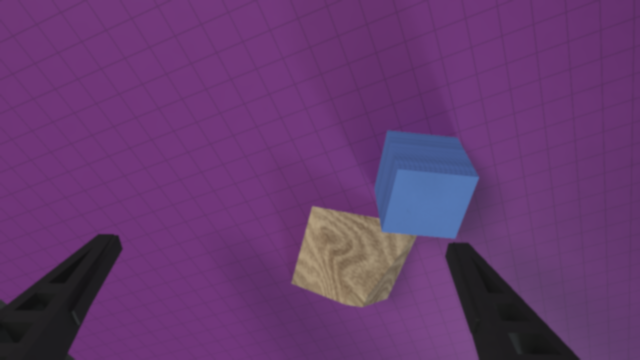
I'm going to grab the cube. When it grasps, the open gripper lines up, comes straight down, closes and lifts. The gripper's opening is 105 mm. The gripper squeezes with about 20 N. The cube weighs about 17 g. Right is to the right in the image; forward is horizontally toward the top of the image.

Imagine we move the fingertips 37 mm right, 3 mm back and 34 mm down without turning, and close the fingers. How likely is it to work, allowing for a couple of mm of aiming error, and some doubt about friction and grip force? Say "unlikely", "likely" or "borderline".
borderline

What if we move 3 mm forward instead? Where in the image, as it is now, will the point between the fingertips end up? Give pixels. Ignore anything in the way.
(283, 238)

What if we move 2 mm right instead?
(289, 245)

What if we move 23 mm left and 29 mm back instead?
(224, 304)
